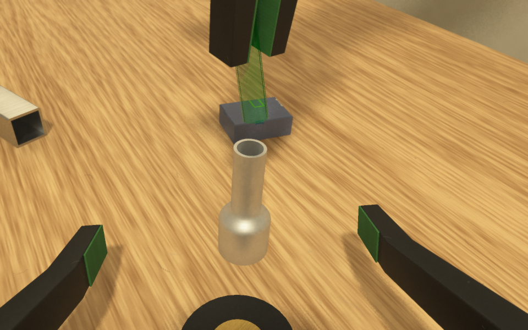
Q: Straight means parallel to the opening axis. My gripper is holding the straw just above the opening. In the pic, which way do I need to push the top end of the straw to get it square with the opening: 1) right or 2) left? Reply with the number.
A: 1
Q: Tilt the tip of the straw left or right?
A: Left
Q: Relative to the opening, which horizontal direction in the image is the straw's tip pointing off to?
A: Right
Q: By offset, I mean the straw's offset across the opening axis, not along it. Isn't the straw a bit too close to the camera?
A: No
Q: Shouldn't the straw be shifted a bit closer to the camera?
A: Yes
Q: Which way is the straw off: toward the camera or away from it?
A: Away from the camera, 4 mm.
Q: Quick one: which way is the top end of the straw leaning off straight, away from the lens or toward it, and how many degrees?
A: Away from the lens, 14°
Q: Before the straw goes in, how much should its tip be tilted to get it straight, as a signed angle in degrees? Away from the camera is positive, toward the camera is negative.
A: +14°
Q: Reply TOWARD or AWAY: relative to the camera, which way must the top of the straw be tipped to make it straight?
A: TOWARD
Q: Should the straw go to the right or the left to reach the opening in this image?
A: The left
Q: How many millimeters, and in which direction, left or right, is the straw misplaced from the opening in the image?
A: 1 mm, right
